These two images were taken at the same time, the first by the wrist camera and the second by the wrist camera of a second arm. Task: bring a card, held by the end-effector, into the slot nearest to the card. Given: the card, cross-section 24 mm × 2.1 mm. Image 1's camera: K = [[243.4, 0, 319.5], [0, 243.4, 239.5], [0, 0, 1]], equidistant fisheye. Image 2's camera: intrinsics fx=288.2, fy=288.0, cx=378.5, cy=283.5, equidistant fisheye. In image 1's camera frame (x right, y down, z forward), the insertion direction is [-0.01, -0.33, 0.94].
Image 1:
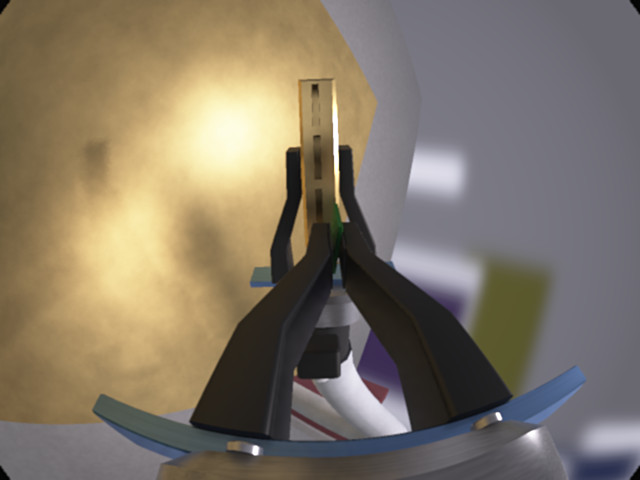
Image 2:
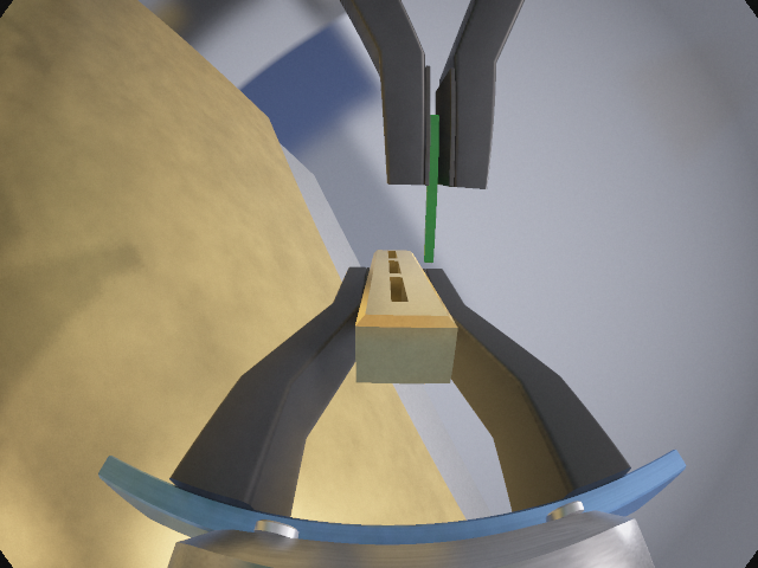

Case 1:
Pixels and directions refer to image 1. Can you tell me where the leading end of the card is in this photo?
[333, 223]
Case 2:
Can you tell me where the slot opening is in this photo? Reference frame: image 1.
[319, 210]
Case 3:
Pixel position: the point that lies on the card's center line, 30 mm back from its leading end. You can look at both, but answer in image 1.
[336, 249]
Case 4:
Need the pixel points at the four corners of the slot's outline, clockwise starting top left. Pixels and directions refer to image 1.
[315, 188], [322, 188], [323, 231], [316, 231]
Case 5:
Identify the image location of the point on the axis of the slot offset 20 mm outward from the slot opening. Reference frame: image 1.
[319, 218]
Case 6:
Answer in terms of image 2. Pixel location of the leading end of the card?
[428, 249]
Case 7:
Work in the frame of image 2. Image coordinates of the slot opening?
[397, 287]
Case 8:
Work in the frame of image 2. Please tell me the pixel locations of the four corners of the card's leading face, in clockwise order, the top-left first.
[424, 239], [431, 239], [433, 263], [423, 262]
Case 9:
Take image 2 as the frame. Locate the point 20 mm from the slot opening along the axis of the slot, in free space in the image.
[399, 216]
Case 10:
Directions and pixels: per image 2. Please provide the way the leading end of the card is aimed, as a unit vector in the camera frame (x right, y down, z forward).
[-0.01, 0.93, 0.37]
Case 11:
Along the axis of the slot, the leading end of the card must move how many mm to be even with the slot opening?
11.8 mm
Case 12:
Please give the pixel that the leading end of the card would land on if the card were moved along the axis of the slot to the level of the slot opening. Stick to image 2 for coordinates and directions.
[425, 293]
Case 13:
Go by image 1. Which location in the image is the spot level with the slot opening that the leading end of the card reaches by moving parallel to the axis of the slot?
[331, 218]
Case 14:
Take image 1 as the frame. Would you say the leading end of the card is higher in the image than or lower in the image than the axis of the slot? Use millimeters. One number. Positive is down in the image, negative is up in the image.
5.0
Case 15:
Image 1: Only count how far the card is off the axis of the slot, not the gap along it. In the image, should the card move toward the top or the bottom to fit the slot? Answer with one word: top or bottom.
top
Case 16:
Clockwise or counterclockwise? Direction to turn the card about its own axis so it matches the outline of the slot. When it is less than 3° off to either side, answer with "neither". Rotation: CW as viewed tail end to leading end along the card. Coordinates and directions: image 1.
Counterclockwise
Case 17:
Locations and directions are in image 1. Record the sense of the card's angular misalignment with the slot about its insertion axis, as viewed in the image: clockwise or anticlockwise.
clockwise
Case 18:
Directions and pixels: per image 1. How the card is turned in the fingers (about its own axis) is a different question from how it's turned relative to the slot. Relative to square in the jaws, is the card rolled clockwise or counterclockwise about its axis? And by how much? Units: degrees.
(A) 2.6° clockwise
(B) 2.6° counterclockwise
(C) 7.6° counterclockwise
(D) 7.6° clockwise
D
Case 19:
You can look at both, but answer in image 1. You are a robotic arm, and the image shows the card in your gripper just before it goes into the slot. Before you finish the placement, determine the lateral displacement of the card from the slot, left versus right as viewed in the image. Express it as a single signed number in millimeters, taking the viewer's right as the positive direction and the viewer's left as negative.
+7.5 mm
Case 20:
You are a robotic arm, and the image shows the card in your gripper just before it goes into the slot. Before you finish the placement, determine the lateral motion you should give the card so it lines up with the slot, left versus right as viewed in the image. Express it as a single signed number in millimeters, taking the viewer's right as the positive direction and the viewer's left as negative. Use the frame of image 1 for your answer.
-7.5 mm
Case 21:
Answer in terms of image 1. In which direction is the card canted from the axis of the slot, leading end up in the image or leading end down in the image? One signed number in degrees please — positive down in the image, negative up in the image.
-7.1
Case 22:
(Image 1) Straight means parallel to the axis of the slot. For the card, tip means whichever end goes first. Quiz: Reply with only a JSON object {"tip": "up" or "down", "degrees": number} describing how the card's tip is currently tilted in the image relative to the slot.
{"tip": "up", "degrees": 7.1}
